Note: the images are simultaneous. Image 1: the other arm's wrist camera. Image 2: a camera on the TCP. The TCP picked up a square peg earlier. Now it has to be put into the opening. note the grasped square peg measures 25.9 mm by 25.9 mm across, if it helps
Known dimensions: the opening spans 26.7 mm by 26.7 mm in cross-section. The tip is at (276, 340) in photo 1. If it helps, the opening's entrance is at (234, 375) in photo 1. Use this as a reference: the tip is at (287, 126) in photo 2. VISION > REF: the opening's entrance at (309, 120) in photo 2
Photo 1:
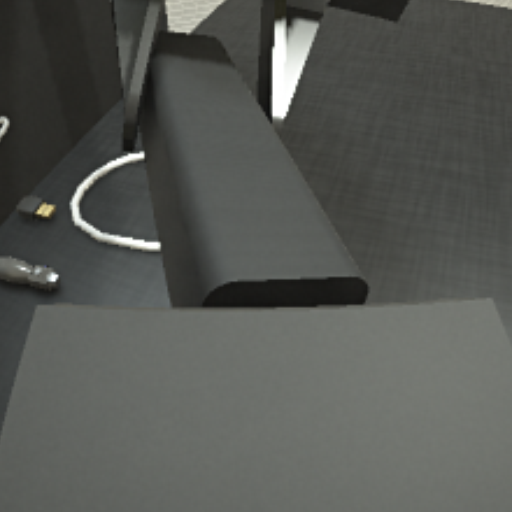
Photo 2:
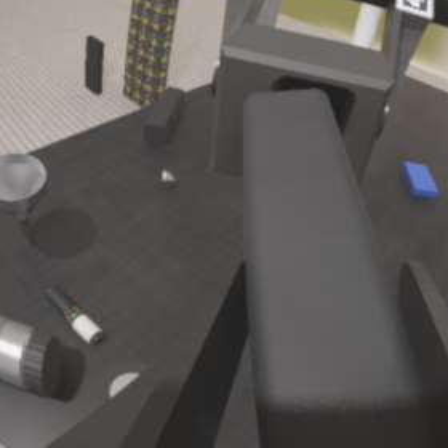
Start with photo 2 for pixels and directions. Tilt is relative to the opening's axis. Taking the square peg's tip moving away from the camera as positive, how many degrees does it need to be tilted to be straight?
5°

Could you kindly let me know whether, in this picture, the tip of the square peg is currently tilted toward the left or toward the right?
The tip is tilted toward the left.

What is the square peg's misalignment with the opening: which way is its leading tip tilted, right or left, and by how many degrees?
Left, 13 degrees

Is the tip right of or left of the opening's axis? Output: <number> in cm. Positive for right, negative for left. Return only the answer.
-0.65

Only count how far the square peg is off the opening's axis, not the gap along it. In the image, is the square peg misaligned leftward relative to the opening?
Yes

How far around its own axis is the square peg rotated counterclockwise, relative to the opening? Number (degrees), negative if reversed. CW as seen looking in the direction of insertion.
12

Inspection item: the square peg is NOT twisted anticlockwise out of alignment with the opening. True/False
False
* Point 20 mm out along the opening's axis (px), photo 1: (233, 275)
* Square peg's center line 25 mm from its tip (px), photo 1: (238, 239)
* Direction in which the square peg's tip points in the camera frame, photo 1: [0.28, 0.48, -0.83]
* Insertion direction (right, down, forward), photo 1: [0.05, 0.56, -0.83]
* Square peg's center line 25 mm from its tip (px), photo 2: (296, 182)
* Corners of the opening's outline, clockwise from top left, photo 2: (275, 75), (358, 92), (339, 160), (263, 144)
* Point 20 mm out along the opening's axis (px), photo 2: (303, 154)
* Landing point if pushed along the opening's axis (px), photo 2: (289, 116)
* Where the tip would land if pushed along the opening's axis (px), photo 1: (279, 374)
